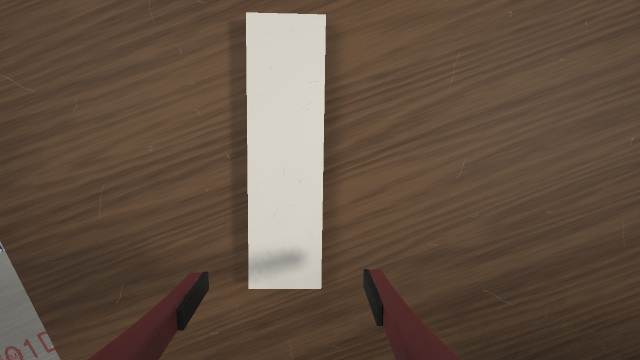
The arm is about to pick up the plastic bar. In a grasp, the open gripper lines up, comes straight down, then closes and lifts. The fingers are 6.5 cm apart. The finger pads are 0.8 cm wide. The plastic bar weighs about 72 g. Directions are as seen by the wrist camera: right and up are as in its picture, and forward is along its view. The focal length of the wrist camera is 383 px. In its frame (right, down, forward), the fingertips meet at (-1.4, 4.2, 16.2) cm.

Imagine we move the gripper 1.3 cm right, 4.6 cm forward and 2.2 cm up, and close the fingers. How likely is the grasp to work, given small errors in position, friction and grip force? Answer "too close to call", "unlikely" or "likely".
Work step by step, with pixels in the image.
Open fingertips: (258, 216) and (378, 214)
Their height above the table: 0.9 cm
Way in: a finger hits the plastic bar at (254, 224).
Answer: unlikely

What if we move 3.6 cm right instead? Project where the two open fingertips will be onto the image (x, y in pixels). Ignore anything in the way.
(294, 280) and (447, 277)

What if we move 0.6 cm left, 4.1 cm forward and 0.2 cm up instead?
(220, 256) and (343, 254)

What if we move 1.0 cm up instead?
(208, 257) and (363, 254)

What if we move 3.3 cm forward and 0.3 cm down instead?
(227, 268) and (355, 266)

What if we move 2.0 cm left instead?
(161, 280) and (316, 277)
